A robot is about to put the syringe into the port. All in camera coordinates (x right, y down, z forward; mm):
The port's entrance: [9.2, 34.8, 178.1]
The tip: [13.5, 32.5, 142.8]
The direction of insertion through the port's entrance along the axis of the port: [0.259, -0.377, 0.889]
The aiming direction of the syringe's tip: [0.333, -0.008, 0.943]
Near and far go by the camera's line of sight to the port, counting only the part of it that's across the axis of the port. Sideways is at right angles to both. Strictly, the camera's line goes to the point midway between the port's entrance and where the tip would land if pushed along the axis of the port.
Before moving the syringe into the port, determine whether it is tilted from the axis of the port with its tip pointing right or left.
Right
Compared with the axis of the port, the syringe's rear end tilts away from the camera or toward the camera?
Toward
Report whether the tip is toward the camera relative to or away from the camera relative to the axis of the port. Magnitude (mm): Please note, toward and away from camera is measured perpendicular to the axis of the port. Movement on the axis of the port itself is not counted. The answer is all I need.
18.4 mm toward
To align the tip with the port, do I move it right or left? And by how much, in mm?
8.1 mm left
